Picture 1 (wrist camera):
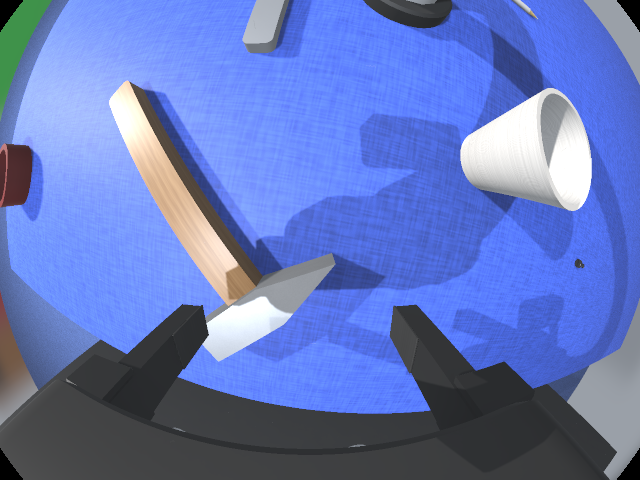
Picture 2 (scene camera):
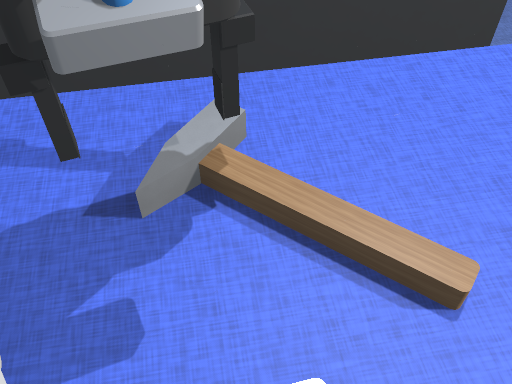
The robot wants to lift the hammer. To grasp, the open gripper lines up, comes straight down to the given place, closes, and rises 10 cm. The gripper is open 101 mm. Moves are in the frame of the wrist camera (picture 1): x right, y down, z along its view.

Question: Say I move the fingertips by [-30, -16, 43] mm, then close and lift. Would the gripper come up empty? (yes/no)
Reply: yes

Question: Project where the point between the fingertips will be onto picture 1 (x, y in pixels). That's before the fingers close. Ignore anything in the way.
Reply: [258, 279]
